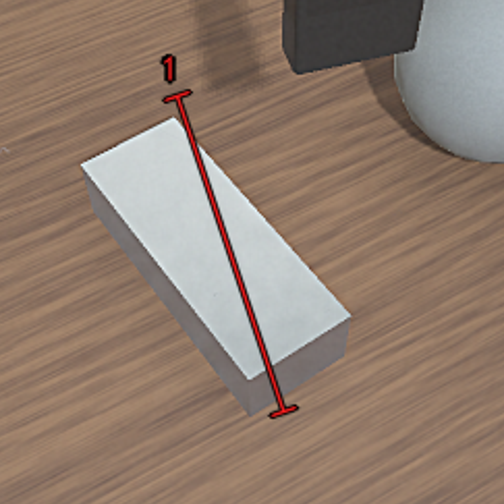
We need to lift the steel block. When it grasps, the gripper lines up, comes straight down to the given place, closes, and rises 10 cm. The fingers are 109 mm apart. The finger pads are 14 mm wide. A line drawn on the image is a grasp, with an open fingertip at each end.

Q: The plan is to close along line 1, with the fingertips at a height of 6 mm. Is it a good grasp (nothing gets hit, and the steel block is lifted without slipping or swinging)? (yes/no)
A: yes
